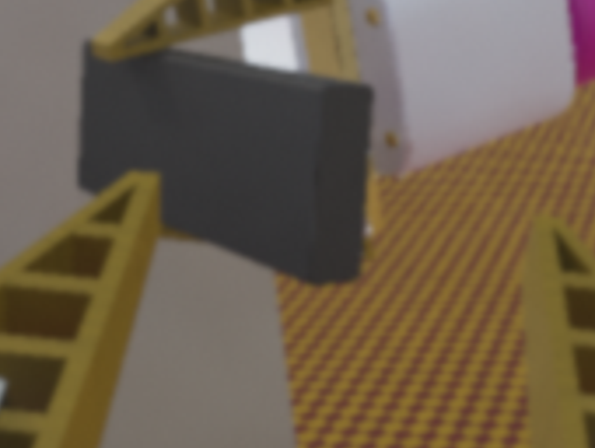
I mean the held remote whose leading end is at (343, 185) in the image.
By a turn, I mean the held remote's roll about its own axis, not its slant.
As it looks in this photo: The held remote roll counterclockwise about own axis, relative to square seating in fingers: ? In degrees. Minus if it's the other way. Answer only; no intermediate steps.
-15.7
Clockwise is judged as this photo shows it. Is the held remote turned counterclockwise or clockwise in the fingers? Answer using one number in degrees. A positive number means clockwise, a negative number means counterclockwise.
15.7
